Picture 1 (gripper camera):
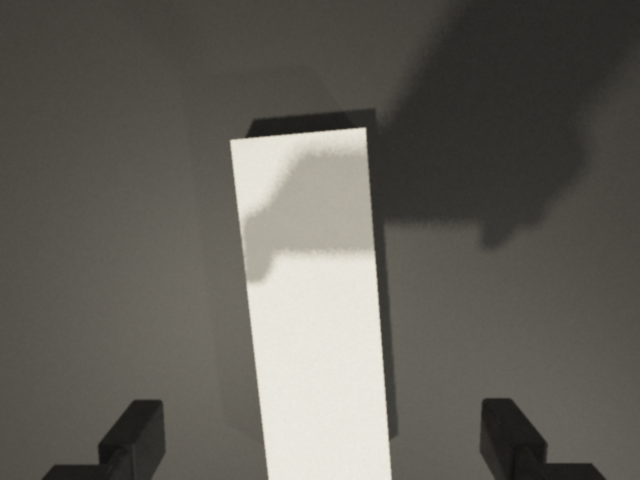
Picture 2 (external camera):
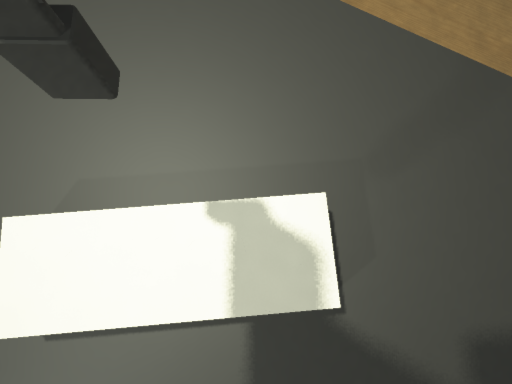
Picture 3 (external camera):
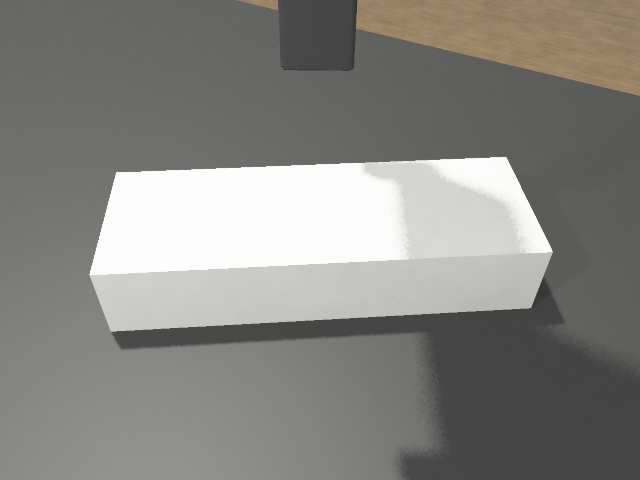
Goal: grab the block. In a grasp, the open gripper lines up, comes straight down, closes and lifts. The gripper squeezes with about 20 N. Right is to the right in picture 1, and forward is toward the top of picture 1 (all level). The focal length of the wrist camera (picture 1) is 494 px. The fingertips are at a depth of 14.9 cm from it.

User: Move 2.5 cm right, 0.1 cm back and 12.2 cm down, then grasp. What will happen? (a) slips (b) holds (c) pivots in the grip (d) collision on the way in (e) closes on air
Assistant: d

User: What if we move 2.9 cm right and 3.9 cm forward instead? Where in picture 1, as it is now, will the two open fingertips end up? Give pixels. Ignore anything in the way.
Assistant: [260, 301] and [588, 300]

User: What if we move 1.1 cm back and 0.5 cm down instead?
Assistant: [172, 451] and [472, 450]
